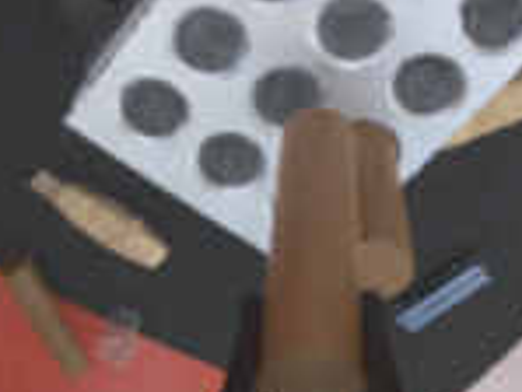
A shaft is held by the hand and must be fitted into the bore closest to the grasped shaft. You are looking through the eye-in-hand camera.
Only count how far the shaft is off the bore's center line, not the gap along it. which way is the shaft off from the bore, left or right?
right
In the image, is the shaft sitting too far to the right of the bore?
Yes
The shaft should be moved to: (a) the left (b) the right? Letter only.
a
